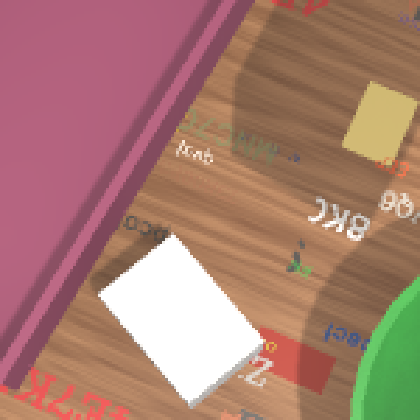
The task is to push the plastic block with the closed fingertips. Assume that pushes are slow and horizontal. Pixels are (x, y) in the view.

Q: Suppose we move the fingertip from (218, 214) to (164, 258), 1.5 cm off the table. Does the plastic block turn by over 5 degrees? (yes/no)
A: yes
